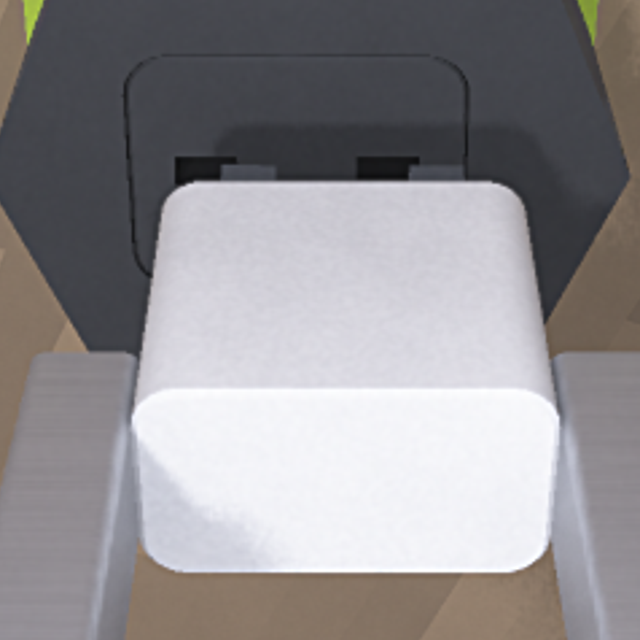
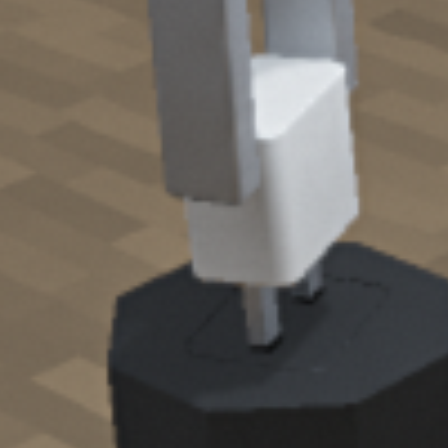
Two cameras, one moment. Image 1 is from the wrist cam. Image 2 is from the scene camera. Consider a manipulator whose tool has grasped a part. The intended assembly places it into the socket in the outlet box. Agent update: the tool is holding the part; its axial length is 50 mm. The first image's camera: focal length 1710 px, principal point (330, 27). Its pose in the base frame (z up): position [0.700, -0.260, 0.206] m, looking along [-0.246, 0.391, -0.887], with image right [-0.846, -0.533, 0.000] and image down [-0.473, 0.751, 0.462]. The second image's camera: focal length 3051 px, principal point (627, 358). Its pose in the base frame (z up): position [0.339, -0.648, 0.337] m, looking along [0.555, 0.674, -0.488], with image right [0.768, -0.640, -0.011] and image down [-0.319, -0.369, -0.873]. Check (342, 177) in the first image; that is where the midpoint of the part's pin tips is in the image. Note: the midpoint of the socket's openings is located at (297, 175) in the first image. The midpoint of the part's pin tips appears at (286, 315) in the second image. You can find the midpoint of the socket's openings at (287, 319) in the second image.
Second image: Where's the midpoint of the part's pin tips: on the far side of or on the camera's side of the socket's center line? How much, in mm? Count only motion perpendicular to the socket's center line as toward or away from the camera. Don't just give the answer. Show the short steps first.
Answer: The second image: tip at (286, 315), socket at (287, 319)
The first image: tip at (342, 177), socket at (297, 175)
Let g be the gap along the axis, d the offset away from the second image's camera, and s the offset to the right in the second image
s ≈ -0.2 mm
In the second image it looks 0.8 mm out along the axis: 0.88 g + 0.47 d = 0.8
In the first image it looks 5.4 mm across the axis (right is positive): -0.89 d - 0.46 s = 5.4
Solving: g = 4.1 mm, d = -6.0 mm
Answer: camera's side, 6.0 mm
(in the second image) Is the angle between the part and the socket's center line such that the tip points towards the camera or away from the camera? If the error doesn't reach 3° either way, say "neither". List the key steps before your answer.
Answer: Tip at (286, 315)
50 mm back along its center line: (260, 95)
If it were straight, that would be at (270, 96)
The difference has a component of 2.0 px away from the camera
At about 2.03 px/mm, that's 2.0 / 2.03 = 1.0 mm
Its rear end leans asin(1.0 / 50) = 1° that way, so its tip points towards the camera
Answer: neither
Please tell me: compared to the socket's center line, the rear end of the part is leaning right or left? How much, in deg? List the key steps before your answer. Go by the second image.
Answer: Tip at (286, 315)
50 mm back along its center line: (260, 95)
If it were straight, that would be at (270, 96)
The difference has a component of 9.3 px left
At about 5.0 px/mm, that's 9.3 / 5.0 = 1.9 mm
Its rear end leans asin(1.9 / 50) = 2° that way, so its tip points right
Answer: left, 2°
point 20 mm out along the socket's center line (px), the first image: (294, 273)
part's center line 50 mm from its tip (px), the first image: (345, 487)
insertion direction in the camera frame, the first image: [0.00, -0.46, 0.89]
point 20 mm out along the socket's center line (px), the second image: (281, 234)
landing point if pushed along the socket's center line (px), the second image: (287, 332)
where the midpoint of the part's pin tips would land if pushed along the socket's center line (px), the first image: (342, 158)
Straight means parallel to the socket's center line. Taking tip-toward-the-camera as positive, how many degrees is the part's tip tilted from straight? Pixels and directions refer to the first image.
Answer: 2 degrees
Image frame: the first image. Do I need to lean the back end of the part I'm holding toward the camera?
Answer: Yes.
